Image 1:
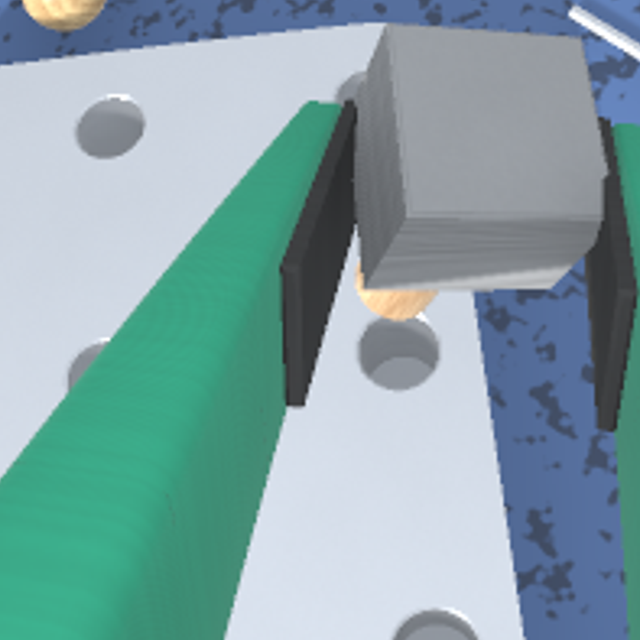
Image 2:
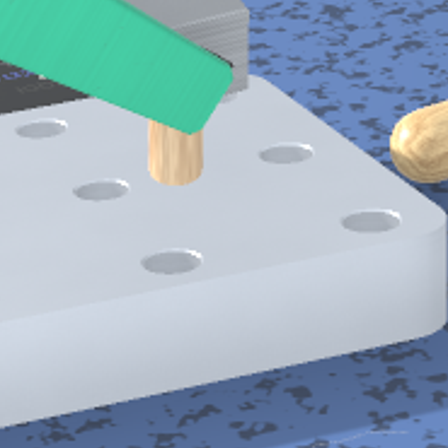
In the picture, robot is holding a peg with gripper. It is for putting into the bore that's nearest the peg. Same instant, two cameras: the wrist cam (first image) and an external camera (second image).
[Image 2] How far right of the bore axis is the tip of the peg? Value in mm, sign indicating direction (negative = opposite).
2
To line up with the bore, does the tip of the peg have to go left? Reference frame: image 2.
yes
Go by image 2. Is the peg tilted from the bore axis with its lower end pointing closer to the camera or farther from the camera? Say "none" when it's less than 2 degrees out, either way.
farther
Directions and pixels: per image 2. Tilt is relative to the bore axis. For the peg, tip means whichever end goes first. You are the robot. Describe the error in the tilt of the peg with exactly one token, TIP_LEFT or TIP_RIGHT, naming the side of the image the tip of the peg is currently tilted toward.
TIP_LEFT
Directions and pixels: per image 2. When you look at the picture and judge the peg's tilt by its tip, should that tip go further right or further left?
The tip should go further right.
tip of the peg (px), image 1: (395, 281)
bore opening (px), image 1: (398, 349)
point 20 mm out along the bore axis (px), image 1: (392, 299)
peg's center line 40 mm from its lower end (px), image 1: (484, 144)
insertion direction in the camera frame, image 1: [-0.02, 0.50, 0.86]
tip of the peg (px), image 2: (176, 169)
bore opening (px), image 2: (172, 261)
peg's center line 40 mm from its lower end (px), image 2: (174, 16)
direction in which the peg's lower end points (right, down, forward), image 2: [0.10, 0.75, 0.66]
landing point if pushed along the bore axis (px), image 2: (181, 260)
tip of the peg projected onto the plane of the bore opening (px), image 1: (400, 337)
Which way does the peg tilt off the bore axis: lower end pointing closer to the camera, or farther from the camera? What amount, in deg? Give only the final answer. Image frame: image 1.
farther, 3.4 degrees
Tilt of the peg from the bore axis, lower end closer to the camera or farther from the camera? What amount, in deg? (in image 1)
farther, 3.4 degrees
